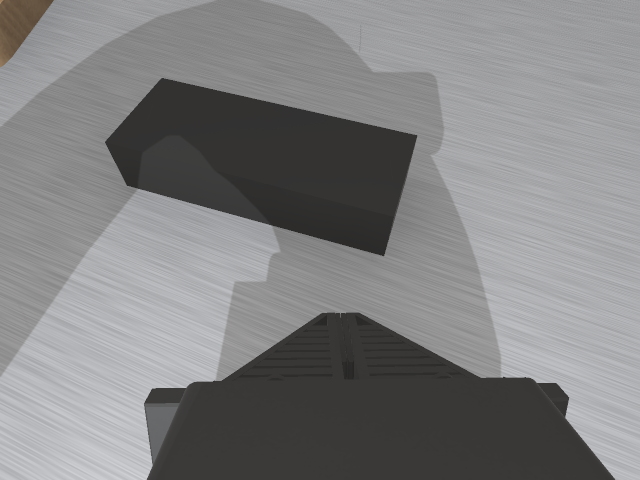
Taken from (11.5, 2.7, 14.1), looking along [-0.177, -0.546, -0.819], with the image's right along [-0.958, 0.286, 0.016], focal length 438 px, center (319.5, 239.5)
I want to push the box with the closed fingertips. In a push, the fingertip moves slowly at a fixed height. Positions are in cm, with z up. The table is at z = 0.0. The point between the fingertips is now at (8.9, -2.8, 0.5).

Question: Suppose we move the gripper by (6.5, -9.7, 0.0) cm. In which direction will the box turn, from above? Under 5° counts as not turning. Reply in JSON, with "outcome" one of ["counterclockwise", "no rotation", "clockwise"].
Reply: {"outcome": "clockwise"}

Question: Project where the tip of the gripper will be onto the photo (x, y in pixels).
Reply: (124, 161)

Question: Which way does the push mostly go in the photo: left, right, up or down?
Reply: left

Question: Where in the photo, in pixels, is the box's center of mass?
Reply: (266, 161)

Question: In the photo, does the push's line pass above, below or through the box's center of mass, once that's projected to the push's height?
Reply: Below it

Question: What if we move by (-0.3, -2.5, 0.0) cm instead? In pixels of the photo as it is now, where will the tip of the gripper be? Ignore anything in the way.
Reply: (325, 261)
